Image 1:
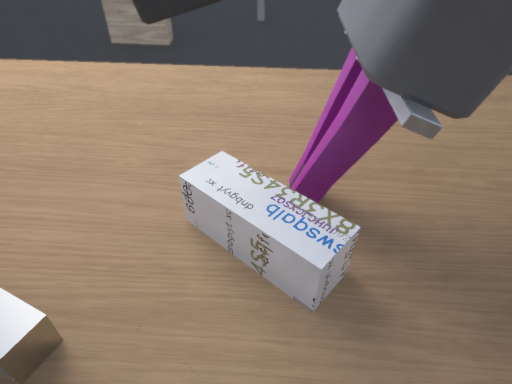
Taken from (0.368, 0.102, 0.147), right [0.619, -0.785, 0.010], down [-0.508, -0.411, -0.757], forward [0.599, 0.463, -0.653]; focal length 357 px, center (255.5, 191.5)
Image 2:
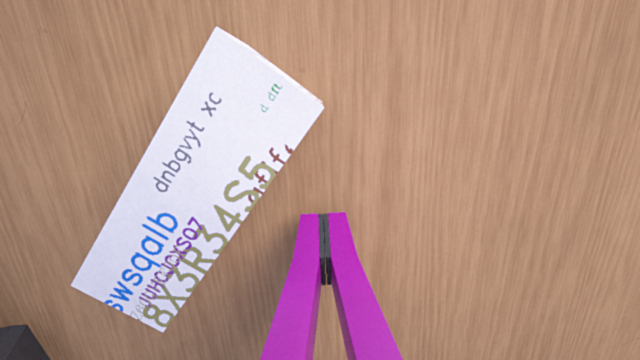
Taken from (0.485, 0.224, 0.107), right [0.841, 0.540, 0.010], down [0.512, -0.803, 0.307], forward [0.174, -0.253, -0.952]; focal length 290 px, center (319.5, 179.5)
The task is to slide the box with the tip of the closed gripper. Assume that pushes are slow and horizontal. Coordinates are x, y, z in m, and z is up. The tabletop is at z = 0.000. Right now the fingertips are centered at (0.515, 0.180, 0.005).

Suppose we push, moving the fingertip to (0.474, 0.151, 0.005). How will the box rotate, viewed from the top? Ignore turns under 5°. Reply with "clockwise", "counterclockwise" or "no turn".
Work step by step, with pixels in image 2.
The push goes from (323, 228) to (194, 234).
In image 2, it goes mostly left.
The center of mass is at (206, 186). Projected to the push's height, it's at (217, 176).
The push's line passes below the center of mass.
Pushing left, below the center of mass, turns it clockwise.
Answer: clockwise

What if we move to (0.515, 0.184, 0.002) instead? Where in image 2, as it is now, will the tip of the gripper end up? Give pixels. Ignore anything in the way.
(328, 219)

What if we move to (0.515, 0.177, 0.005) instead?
(319, 234)

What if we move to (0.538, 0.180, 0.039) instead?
(391, 320)
